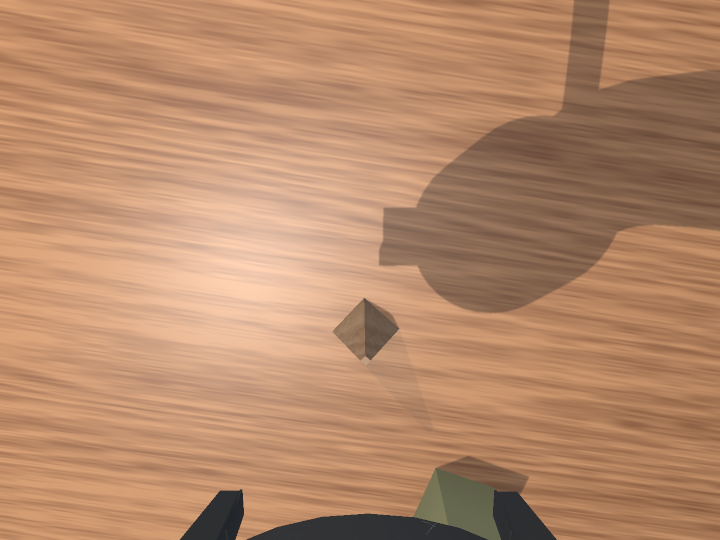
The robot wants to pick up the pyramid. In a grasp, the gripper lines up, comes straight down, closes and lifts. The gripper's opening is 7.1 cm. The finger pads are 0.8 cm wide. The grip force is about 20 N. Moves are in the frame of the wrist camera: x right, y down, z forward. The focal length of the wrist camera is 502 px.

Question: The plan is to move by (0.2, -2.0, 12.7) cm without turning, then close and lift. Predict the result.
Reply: It's held firmly, and lifts cleanly.

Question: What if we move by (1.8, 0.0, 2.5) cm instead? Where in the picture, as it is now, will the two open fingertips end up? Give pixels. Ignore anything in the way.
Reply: (314, 467) and (527, 467)

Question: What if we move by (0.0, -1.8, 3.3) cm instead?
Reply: (265, 407) and (468, 407)

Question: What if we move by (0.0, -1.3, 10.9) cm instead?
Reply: (293, 376) and (435, 376)

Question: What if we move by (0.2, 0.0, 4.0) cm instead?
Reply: (275, 451) and (470, 451)

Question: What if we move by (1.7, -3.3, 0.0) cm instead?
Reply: (302, 384) and (552, 385)

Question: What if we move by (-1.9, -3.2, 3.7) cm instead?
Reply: (214, 365) and (412, 365)
